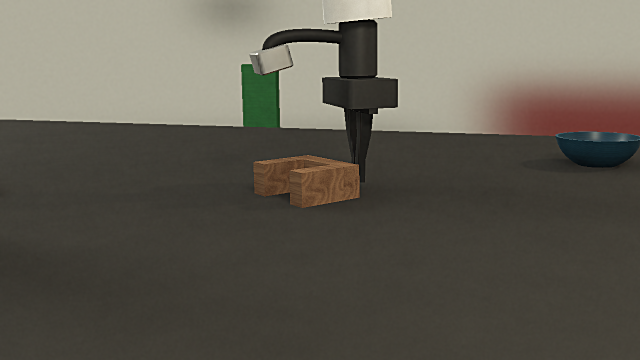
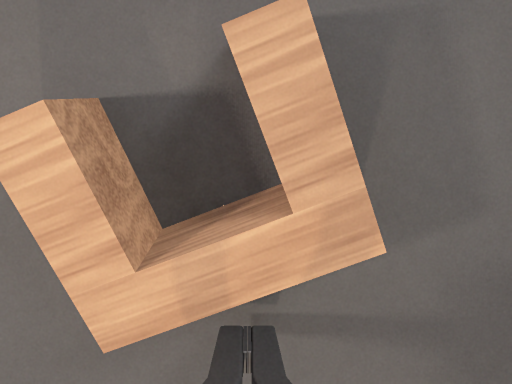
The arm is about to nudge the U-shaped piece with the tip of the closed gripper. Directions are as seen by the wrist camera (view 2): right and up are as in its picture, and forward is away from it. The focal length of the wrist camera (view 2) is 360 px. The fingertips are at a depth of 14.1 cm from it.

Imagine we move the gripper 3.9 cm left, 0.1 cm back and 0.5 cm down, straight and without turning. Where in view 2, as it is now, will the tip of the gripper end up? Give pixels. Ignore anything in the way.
[147, 349]

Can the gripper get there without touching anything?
Yes.

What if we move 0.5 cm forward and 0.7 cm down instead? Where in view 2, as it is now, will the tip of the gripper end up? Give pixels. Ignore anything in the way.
[246, 348]
